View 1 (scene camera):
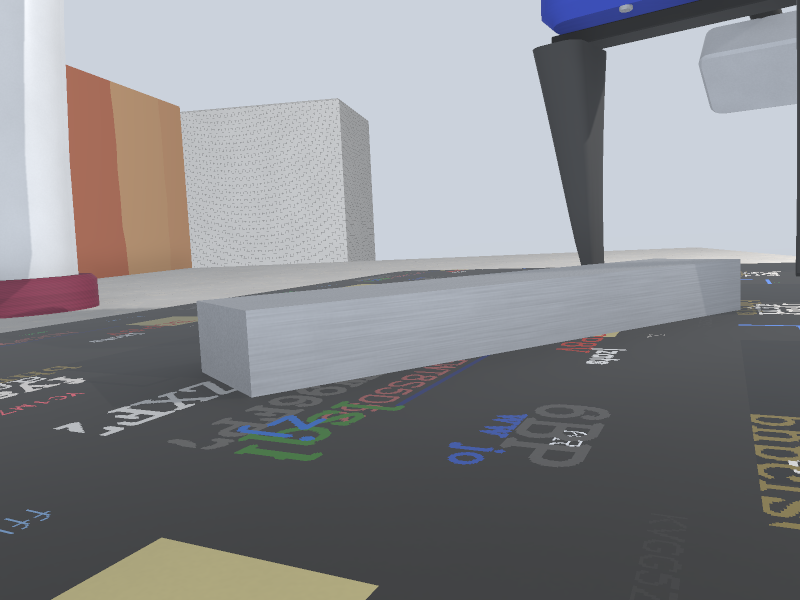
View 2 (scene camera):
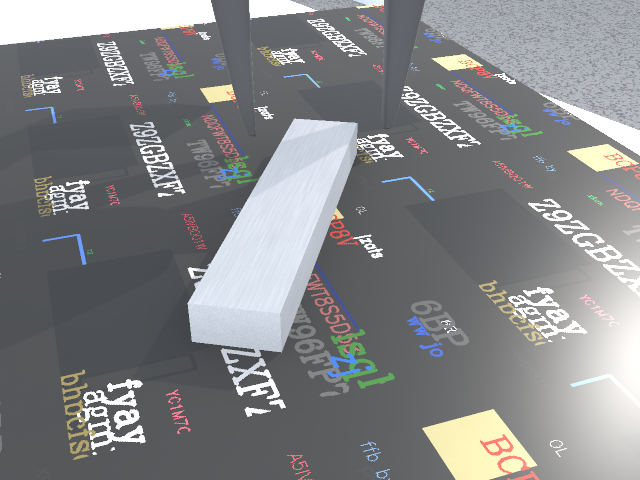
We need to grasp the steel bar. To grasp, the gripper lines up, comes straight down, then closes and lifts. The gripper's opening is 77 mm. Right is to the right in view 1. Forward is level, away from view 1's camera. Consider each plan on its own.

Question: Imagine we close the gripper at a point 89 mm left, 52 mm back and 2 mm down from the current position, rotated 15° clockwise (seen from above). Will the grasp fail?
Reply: No

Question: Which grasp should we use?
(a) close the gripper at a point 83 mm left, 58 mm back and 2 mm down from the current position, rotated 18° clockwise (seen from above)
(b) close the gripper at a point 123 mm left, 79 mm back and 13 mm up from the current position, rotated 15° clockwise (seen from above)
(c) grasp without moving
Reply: (a)

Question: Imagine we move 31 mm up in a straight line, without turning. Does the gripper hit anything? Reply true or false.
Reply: false

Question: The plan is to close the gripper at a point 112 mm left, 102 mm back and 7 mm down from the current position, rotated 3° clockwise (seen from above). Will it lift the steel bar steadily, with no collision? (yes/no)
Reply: no

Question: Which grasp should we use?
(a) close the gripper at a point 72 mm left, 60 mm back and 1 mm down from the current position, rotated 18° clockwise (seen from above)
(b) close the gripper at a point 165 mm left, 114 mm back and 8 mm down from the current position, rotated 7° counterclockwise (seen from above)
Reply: (a)

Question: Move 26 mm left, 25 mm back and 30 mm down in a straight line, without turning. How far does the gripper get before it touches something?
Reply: About 21 mm

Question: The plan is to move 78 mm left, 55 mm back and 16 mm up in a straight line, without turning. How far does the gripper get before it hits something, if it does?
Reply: All the way

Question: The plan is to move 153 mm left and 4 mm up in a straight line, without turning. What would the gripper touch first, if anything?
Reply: The steel bar
